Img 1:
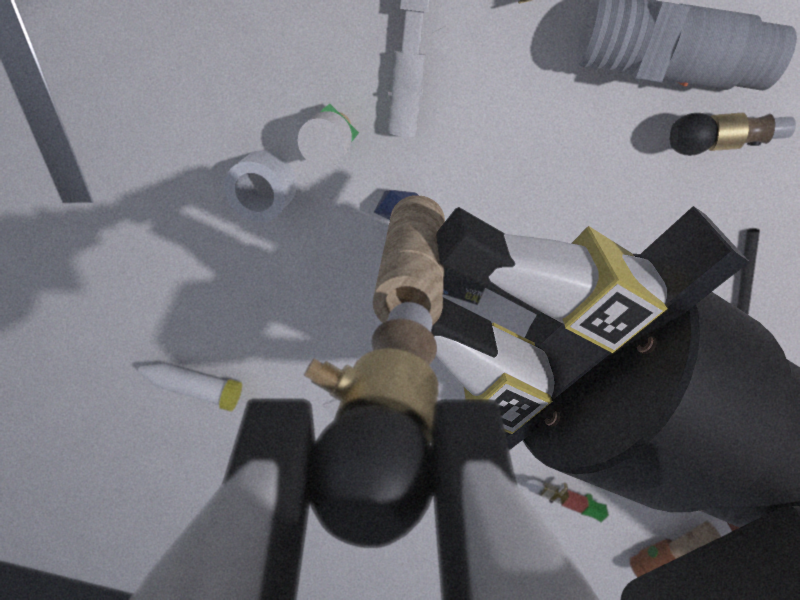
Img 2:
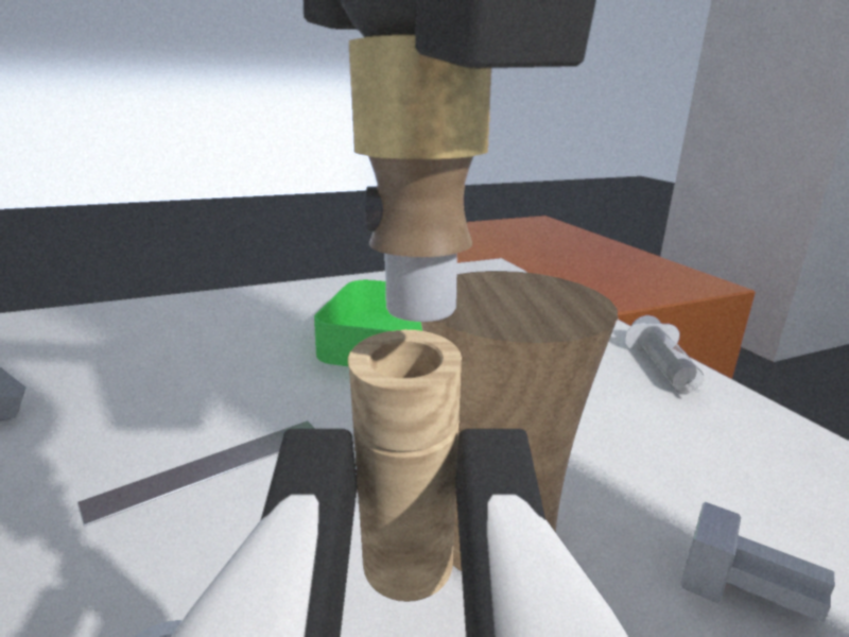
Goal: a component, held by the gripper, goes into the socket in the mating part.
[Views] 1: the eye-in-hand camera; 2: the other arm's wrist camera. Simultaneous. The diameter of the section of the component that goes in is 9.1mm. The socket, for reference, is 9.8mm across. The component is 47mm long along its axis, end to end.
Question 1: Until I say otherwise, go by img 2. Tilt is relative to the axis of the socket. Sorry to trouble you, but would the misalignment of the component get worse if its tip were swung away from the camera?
No
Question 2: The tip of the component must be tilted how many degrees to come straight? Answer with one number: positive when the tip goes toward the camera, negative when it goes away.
-5.3°
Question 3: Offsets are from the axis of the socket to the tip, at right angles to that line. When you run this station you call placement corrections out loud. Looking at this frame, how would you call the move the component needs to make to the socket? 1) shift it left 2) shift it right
1
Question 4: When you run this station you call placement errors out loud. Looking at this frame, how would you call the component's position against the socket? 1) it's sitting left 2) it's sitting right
2
